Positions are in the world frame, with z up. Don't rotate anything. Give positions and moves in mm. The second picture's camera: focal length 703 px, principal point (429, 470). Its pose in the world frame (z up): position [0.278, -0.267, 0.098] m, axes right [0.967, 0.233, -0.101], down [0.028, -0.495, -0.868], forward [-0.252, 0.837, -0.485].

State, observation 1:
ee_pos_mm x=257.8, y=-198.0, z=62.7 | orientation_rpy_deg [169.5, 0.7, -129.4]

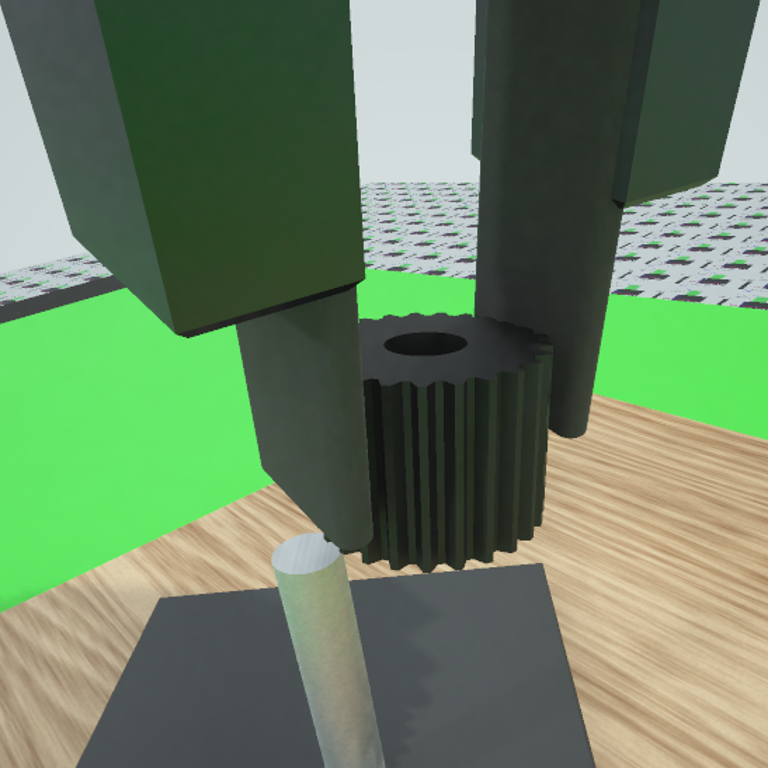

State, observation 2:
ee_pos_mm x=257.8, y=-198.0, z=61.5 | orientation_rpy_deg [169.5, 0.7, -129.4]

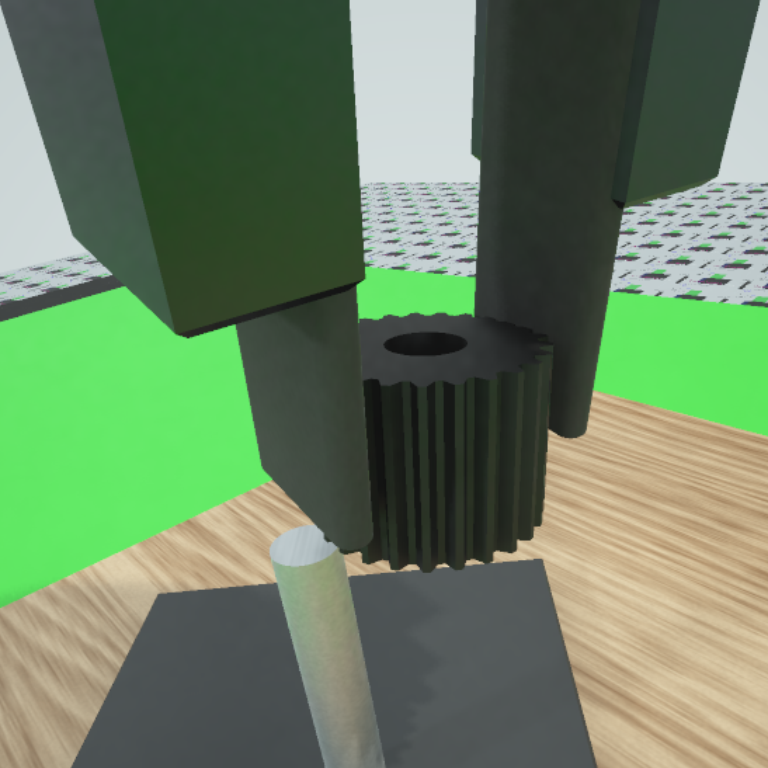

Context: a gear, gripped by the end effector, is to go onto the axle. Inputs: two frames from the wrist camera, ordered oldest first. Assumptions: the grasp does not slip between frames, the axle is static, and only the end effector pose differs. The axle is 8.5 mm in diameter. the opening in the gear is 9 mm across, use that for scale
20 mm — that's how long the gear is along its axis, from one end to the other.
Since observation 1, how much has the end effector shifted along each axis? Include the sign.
x=0.0, y=0.0, z=-1.2
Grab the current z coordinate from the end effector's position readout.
61.5
